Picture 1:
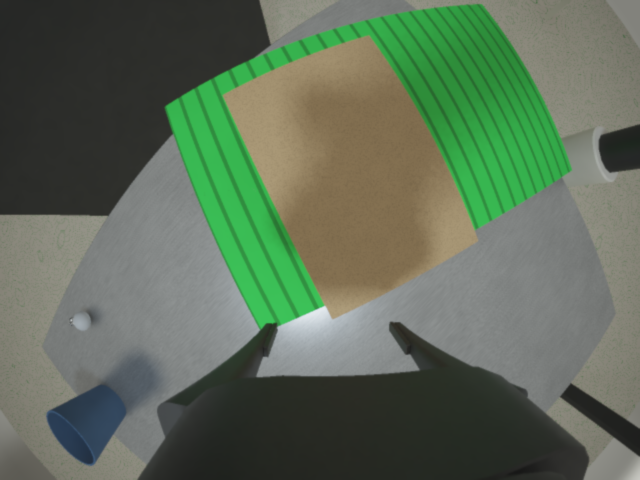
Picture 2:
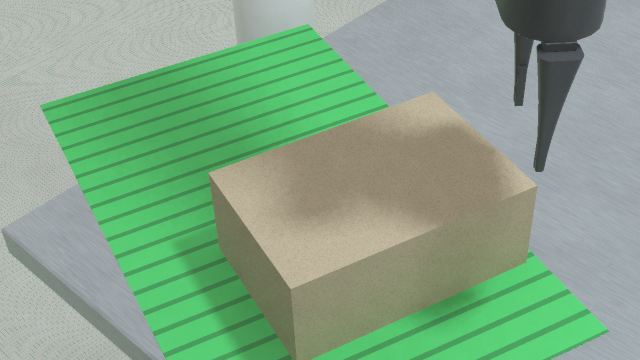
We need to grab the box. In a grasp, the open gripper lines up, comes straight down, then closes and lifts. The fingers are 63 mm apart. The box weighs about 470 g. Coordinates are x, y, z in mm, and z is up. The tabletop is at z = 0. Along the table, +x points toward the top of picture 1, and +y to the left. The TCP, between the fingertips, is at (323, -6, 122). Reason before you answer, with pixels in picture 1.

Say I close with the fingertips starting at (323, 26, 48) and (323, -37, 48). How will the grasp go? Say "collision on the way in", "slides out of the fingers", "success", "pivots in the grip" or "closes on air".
Open fingertips: (289, 294) and (366, 294)
Their height above the table: 48 mm
Way in: clear.
The fingers overlap it by 28 mm from their tips.
They meet a corner or a slope.
That's too steep for friction to hold.
Answer: slides out of the fingers
